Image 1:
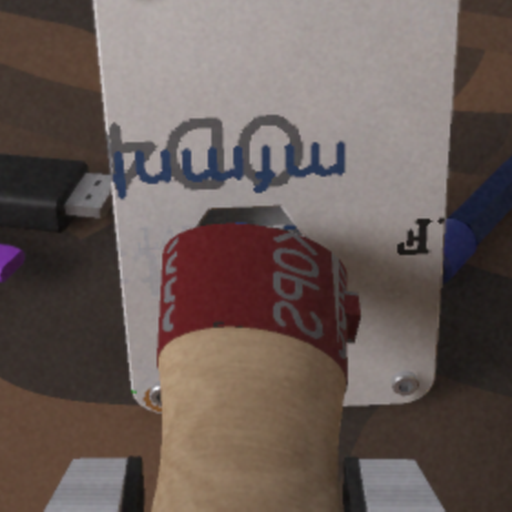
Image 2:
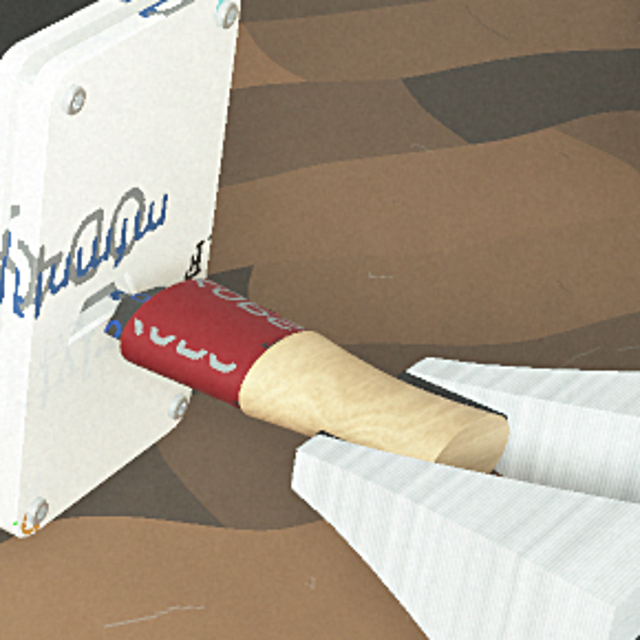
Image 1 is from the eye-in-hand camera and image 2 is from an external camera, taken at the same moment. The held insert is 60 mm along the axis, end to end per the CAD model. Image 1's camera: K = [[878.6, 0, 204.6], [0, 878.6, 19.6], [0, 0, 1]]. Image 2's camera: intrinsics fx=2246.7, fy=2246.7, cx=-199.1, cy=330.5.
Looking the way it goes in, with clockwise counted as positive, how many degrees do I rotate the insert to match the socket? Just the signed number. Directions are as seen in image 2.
-10.0
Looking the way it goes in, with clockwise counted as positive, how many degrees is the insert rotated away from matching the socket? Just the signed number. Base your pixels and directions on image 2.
+10.0
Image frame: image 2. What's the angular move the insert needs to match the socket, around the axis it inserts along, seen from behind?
10.0 degrees counterclockwise
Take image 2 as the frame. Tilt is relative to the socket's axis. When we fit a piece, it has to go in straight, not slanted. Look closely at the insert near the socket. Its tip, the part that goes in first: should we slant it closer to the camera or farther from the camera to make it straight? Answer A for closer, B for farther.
A
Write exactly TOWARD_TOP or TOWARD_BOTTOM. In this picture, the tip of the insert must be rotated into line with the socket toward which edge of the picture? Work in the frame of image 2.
TOWARD_BOTTOM
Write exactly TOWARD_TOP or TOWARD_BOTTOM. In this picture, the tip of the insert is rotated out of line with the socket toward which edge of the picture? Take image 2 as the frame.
TOWARD_TOP
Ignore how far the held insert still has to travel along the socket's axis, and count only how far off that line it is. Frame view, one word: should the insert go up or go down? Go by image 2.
down
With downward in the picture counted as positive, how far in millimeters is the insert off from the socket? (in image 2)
-2 mm
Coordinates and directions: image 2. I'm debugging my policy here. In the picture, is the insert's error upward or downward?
Upward
